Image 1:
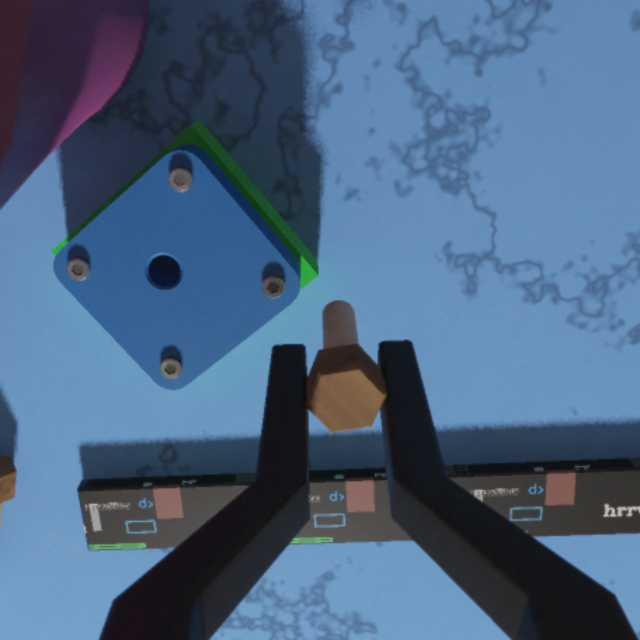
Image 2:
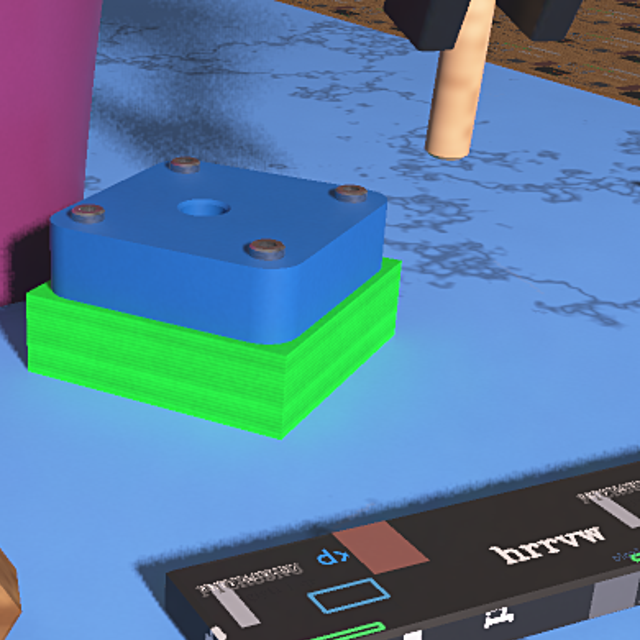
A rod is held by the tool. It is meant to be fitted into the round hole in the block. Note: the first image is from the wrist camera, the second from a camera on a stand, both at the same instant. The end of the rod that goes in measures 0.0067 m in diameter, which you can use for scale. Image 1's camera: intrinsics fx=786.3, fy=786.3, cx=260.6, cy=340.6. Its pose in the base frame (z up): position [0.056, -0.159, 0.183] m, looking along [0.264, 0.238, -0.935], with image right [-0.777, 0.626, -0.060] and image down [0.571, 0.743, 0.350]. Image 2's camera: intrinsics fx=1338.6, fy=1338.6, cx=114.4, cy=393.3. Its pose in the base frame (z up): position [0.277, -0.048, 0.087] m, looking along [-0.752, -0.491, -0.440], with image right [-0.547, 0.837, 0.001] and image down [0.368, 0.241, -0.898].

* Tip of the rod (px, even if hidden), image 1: (338, 313)
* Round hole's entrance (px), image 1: (163, 271)
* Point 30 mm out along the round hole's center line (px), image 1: (133, 317)
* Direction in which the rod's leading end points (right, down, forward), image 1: [0.05, -0.43, 0.90]
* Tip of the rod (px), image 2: (445, 154)
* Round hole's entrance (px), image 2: (203, 207)
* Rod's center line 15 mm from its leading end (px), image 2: (462, 57)
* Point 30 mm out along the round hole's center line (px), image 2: (210, 3)
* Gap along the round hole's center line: 7 mm
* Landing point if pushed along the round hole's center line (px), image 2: (440, 197)
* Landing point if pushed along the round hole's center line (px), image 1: (337, 303)

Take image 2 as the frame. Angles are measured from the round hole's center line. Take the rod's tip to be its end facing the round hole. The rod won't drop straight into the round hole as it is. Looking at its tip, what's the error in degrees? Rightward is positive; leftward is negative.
-2.6°

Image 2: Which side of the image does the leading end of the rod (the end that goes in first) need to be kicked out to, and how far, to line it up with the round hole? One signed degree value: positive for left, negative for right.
-2.6°

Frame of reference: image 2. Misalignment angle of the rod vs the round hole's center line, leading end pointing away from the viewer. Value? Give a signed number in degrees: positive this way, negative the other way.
4.3

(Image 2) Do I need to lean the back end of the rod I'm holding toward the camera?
No.

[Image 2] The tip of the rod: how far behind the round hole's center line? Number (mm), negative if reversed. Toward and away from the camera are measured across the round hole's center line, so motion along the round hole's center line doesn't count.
11

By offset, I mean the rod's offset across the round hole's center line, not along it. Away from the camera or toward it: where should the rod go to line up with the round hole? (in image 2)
Toward it
